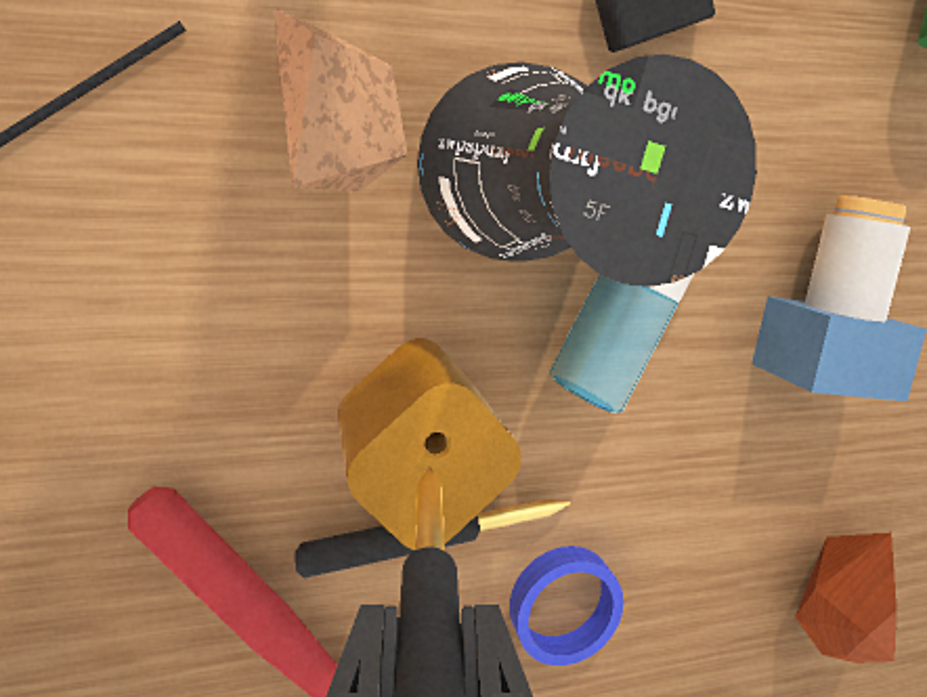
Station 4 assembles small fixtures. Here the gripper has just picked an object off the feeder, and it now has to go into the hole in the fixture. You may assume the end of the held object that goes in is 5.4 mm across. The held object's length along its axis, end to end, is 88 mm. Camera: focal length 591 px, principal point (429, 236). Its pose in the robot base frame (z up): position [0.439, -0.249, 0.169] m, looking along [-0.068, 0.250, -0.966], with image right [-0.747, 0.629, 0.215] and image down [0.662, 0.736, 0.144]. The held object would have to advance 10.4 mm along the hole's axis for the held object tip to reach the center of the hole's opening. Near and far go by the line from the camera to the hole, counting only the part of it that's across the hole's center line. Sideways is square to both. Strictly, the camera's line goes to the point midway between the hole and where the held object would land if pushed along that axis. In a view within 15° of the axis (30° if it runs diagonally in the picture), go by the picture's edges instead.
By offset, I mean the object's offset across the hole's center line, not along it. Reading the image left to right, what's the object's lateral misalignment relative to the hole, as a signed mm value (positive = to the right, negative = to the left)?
-4 mm
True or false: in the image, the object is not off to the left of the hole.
False
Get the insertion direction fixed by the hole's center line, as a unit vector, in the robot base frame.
[0.00, 0.00, -1.00]
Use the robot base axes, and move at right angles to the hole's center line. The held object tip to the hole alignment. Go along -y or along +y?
+y
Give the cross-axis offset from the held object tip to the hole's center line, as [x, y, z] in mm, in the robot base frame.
[-3.1, 2.8, 0.0]
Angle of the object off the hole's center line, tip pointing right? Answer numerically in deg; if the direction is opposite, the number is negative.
+12
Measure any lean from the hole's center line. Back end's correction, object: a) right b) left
a
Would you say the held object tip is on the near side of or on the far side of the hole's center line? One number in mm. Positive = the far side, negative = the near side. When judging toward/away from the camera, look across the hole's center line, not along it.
-2
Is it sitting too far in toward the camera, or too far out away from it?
Too far in toward the camera
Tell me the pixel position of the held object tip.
(429, 467)
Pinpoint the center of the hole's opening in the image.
(437, 444)
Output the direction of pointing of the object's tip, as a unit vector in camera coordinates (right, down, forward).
[0.00, -0.15, 0.99]
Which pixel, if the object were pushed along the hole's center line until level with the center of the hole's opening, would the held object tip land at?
(420, 445)
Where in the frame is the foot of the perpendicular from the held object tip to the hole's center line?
(447, 466)
